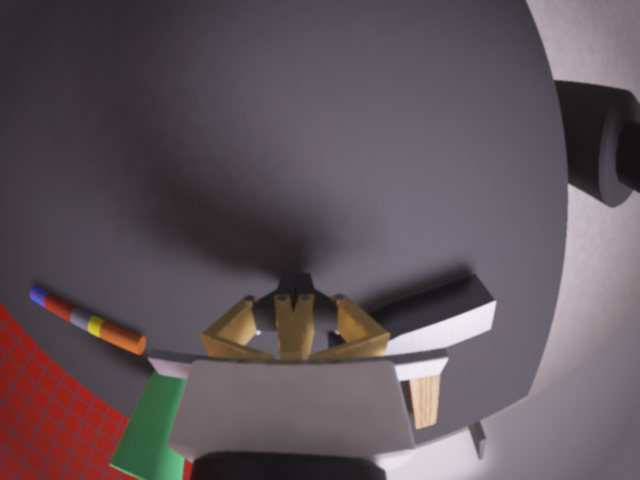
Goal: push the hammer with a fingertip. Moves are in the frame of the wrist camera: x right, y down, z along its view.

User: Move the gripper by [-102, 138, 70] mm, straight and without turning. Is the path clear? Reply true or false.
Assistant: false

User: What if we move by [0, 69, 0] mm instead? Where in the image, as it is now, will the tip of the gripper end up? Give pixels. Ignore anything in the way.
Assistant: [299, 394]

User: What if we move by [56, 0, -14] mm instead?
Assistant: [407, 288]

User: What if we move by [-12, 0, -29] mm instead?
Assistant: [265, 295]
